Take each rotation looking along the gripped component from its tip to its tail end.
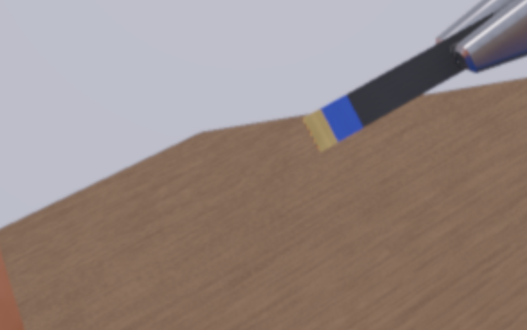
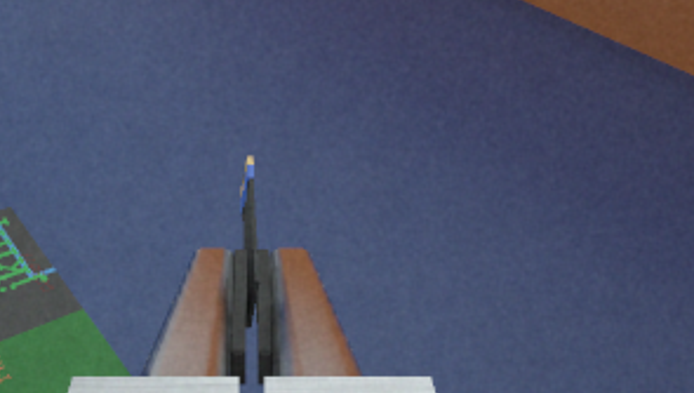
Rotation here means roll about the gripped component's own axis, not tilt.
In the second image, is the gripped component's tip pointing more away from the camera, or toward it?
Away

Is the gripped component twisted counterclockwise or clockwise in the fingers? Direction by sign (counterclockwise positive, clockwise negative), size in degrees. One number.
10
